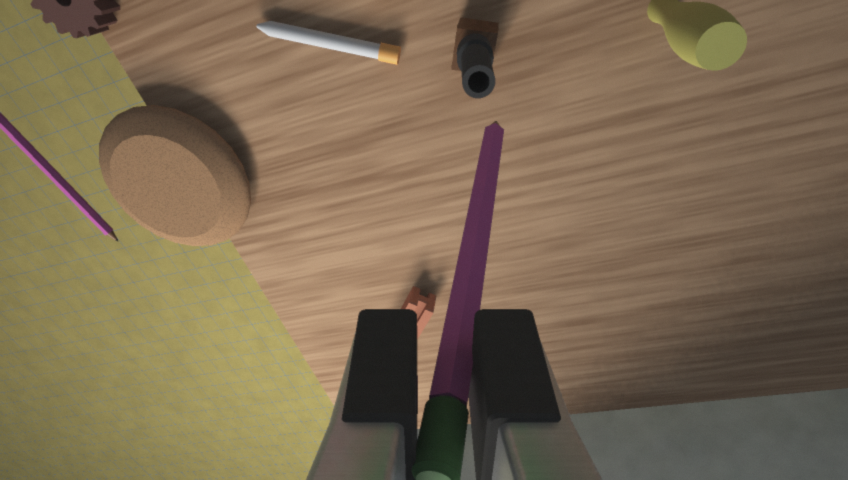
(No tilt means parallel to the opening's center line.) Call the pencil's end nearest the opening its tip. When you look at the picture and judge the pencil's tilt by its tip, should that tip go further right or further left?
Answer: The tip should go further left.
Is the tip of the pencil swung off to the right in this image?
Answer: Yes.
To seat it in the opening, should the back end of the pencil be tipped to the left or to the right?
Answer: right
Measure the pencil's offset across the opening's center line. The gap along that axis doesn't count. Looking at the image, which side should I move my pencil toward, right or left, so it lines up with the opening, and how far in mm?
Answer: Left, 4.1 mm
